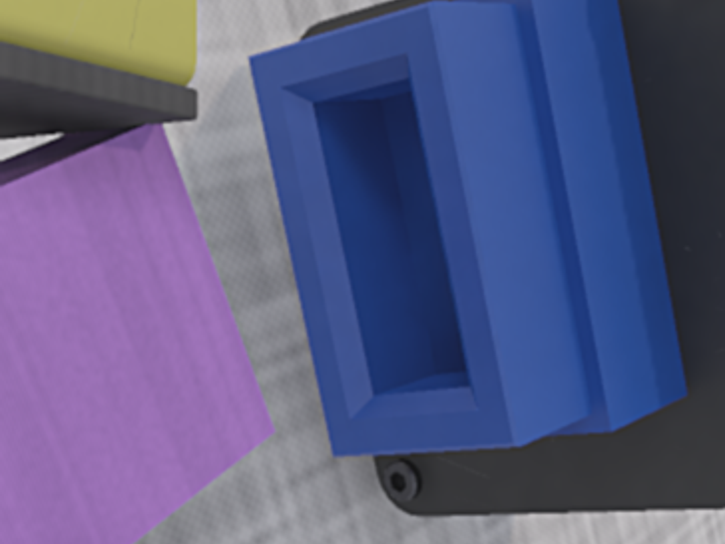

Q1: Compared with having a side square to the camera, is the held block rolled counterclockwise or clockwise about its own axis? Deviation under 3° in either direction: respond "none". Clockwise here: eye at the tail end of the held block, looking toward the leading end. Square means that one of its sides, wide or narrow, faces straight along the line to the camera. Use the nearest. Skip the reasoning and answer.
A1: clockwise

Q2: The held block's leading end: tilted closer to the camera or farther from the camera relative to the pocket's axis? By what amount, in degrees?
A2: farther, 3°

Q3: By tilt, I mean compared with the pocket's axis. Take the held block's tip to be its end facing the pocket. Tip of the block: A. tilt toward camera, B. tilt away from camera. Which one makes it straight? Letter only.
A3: A

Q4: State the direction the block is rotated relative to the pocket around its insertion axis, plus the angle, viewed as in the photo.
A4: clockwise, 5°

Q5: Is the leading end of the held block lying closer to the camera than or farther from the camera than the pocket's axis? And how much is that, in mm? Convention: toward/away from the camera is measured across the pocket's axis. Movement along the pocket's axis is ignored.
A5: farther, 2 mm

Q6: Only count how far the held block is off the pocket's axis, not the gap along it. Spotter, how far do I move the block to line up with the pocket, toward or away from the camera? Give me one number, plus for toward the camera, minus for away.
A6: +2 mm
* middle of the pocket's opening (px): x=376, y=245
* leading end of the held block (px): x=176, y=285
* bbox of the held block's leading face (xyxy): [69, 117, 277, 430]
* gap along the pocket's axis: 24 mm
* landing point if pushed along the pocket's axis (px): x=364, y=247
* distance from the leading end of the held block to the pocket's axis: 2 mm
